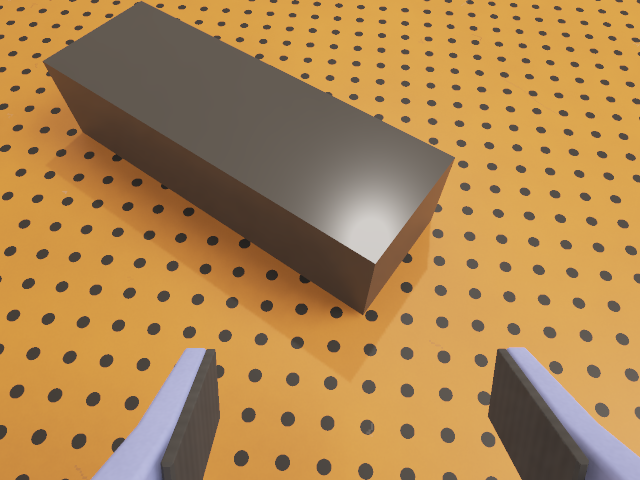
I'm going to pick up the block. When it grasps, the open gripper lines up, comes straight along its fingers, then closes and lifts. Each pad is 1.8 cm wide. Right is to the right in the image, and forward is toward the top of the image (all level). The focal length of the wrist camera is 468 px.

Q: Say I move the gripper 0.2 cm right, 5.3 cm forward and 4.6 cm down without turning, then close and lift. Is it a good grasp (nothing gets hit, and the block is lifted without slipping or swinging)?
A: No
